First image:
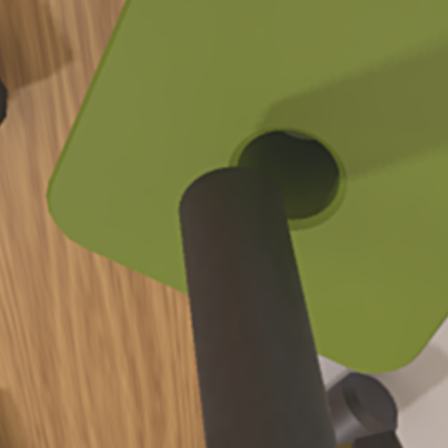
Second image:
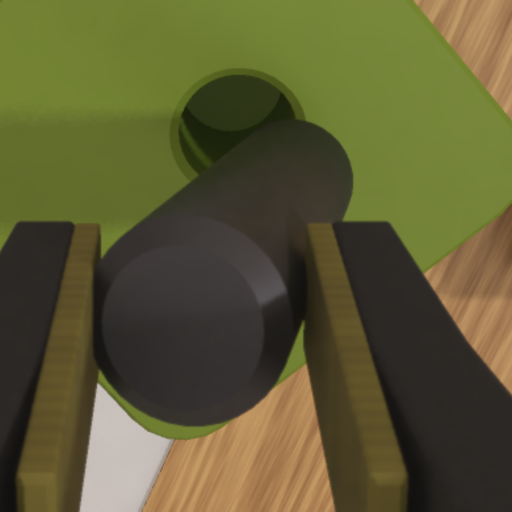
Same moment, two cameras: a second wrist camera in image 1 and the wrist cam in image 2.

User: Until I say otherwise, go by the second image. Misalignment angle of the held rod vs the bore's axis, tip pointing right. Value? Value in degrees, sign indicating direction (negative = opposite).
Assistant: 10
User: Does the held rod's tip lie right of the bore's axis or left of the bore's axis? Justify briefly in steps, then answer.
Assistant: Tip at (293, 177), bore at (238, 134)
Gap along the axis ≈ 8.6 mm
Pushed straight in, it lands at (288, 157)
Its miss has a component of 44.4 px right
Scale that way ≈ 6.76 px/mm
Offset = 44.4 / 6.76 = 6.6 mm
=> right
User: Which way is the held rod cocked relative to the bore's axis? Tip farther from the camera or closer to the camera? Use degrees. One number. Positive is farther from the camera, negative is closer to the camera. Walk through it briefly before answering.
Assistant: Tip at (293, 177)
50 mm back along its center line: (235, 256)
If it were straight, that would be at (339, 348)
The difference has a component of 102.2 px closer to the camera
At about 9.38 px/mm, that's 102.2 / 9.38 = 10.9 mm
Its back end leans asin(10.9 / 50) = 13° that way, so its tip points farther from the camera
=> 13
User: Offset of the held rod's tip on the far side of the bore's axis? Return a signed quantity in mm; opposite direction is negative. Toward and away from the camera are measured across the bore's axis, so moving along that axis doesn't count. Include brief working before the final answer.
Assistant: The second image: tip at (293, 177), bore at (238, 134)
The first image: tip at (230, 202), bore at (287, 180)
Let g be the gap along the axis, d the offset away from the second image's camera, and s the offset to the right in the second image
s ≈ 6.6 mm
In the second image it looks 7.0 mm out along the axis: 0.31 g + 0.95 d - 0.06 s = 7.0
In the first image it looks 5.8 mm out along the axis: 0.53 g - 0.57 d + 0.63 s = 5.8
Solving: g = 8.5 mm, d = 5.0 mm
=> 5.0
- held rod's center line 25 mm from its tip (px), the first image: (247, 303)
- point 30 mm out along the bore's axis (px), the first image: (261, 284)
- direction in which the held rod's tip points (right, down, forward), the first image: [-0.20, -0.68, 0.71]
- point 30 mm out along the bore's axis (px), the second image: (249, 209)
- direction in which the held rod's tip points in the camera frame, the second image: [0.21, -0.01, 0.98]
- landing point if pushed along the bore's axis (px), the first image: (238, 175)
